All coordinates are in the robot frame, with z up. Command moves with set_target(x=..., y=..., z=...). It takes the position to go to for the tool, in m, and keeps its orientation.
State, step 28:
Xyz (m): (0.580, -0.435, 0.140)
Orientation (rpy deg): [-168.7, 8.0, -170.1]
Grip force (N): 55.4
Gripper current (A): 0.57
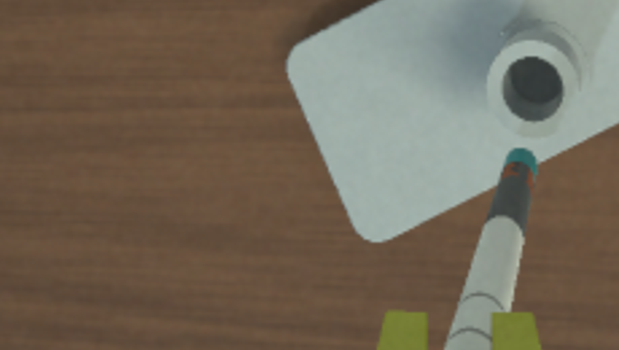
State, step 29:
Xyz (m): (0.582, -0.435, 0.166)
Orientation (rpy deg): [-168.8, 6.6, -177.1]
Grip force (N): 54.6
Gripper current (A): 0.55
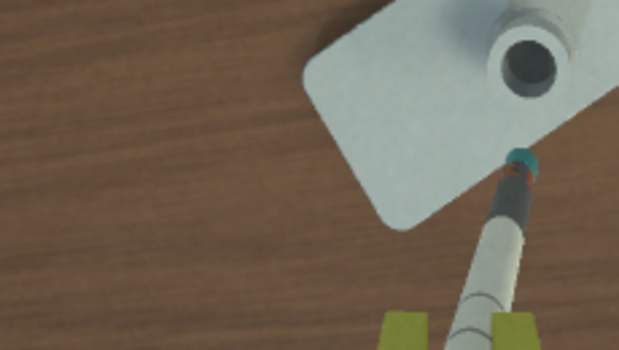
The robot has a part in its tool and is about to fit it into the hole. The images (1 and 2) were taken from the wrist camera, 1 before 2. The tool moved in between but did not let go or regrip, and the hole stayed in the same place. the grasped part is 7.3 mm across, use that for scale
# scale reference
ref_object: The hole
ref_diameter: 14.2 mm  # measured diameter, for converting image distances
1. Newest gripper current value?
0.55 A
